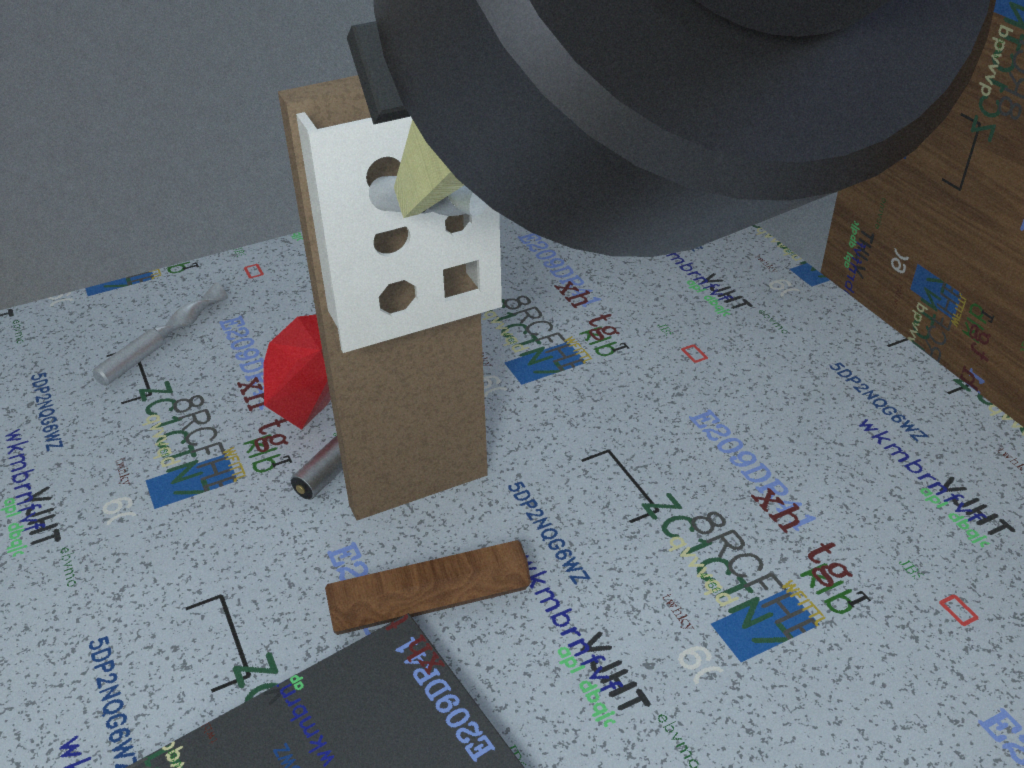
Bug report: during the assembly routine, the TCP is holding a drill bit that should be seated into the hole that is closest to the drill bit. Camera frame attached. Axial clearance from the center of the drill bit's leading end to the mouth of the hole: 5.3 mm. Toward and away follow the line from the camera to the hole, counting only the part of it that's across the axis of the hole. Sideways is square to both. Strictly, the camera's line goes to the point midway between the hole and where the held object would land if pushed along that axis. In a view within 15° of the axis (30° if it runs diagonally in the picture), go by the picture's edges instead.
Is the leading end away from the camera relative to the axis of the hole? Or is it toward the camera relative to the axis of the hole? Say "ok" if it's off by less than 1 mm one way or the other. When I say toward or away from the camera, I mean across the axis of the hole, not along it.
away
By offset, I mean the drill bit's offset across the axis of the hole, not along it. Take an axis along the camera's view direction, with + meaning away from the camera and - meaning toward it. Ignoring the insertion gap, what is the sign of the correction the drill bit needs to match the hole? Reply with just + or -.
-
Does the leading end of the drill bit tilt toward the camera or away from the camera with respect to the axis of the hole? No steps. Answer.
away
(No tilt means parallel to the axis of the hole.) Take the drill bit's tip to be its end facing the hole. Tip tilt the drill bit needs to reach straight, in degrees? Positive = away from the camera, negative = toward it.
-24°
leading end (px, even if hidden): [384, 193]
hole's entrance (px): [385, 175]
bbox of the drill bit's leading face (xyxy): [371, 179, 397, 207]
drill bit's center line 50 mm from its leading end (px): [429, 194]
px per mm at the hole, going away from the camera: 2.6
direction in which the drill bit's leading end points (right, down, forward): [-0.37, -0.17, 0.91]
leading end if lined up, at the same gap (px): [390, 182]
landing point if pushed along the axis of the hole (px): [379, 186]
